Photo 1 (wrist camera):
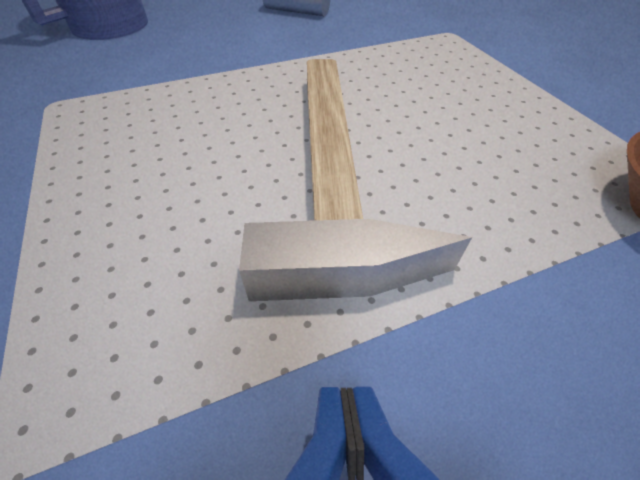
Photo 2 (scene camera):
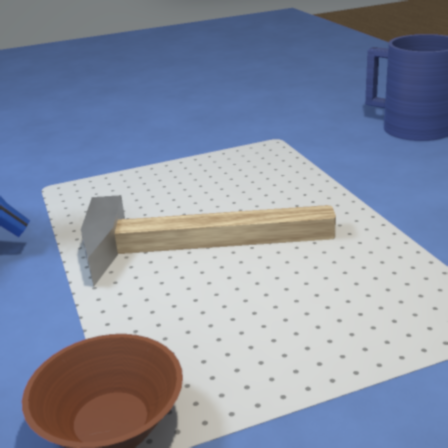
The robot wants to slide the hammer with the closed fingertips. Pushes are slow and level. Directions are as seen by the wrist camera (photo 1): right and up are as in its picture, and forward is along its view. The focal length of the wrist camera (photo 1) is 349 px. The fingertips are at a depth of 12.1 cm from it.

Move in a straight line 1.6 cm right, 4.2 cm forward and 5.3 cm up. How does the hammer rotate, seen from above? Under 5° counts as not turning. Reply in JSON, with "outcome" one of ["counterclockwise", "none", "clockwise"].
{"outcome": "counterclockwise"}

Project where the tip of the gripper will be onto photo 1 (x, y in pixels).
(374, 245)

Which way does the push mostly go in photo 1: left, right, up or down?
up
